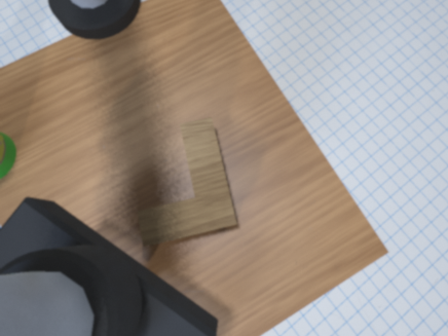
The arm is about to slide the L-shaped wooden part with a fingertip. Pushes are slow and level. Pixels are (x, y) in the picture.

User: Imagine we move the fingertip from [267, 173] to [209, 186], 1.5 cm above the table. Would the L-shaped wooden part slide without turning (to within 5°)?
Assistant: Yes.
